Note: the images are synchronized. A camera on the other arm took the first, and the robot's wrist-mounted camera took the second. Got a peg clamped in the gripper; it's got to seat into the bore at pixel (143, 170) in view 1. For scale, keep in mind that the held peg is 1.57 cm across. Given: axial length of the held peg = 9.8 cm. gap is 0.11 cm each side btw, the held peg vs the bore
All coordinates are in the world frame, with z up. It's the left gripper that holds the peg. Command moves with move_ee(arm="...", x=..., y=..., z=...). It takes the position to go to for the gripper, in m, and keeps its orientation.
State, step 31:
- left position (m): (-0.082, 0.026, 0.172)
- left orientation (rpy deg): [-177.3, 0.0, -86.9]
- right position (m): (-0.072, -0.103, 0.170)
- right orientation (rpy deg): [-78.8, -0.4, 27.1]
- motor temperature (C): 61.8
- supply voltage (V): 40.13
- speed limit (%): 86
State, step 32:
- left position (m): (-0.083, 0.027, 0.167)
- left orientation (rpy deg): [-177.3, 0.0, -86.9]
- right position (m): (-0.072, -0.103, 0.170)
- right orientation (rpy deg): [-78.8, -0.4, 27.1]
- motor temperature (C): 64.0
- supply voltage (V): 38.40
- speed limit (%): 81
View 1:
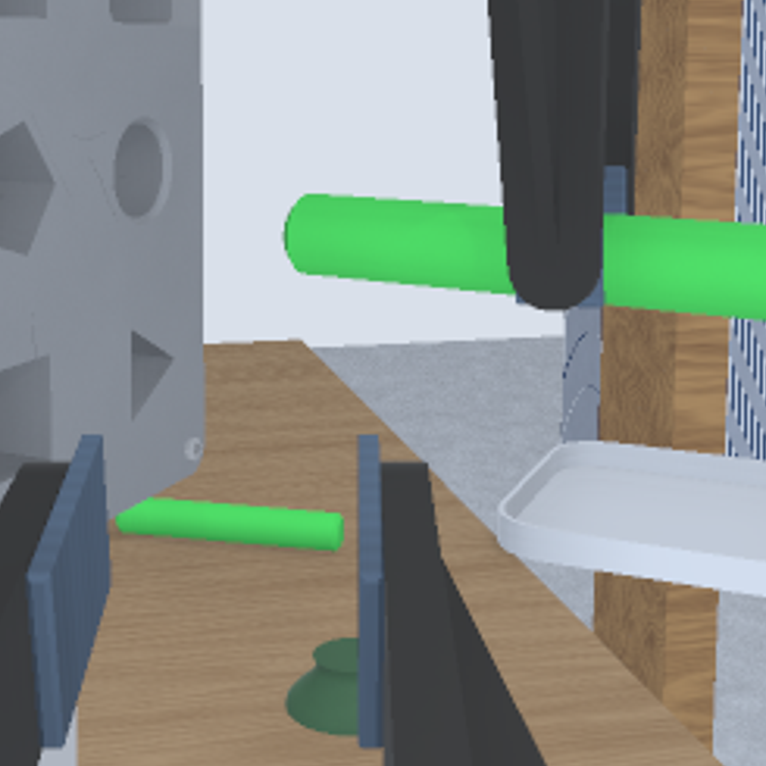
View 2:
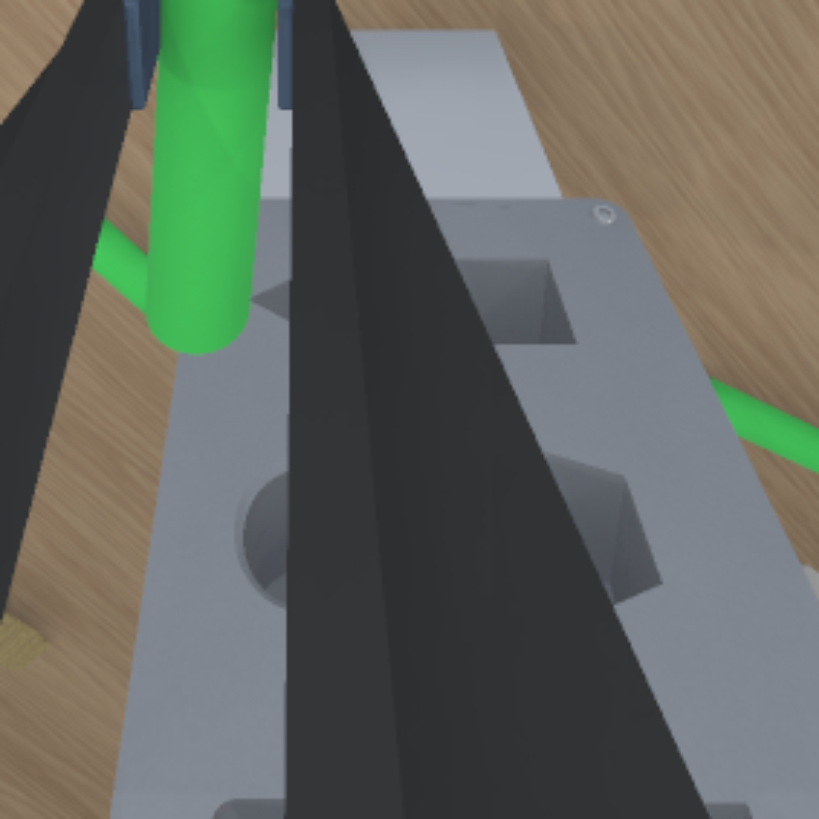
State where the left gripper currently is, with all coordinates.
(-0.083, 0.027, 0.167)
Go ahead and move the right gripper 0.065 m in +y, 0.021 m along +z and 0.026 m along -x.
move_ee(arm="right", x=-0.098, y=-0.038, z=0.191)
